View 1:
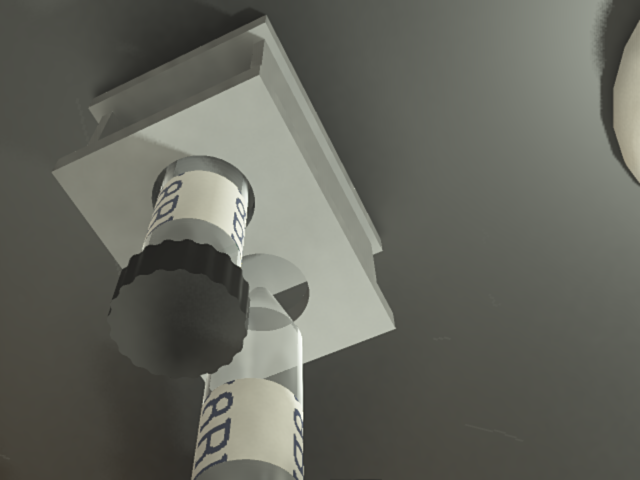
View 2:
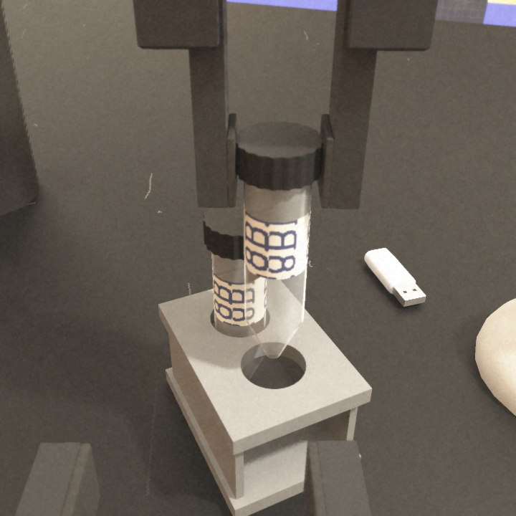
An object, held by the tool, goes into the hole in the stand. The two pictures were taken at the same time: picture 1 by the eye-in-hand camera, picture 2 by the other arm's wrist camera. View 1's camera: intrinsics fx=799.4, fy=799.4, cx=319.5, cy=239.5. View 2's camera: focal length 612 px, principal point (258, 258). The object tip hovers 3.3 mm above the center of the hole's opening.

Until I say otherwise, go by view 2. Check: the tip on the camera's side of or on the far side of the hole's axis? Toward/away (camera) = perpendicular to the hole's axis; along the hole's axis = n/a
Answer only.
Far side
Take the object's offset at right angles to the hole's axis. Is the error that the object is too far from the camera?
Yes
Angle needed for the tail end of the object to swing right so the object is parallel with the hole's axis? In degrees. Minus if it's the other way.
0
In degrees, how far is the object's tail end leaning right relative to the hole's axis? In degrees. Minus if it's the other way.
0
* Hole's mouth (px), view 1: (261, 293)
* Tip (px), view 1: (260, 295)
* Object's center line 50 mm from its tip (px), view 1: (249, 457)
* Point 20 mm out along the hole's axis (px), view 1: (258, 347)
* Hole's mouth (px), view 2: (273, 364)
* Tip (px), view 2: (273, 353)
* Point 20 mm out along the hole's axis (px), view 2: (274, 320)
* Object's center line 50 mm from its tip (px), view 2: (276, 232)
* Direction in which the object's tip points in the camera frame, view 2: [-0.01, 0.82, 0.57]
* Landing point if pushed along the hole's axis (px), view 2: (273, 360)
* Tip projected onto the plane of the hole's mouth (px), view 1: (261, 287)
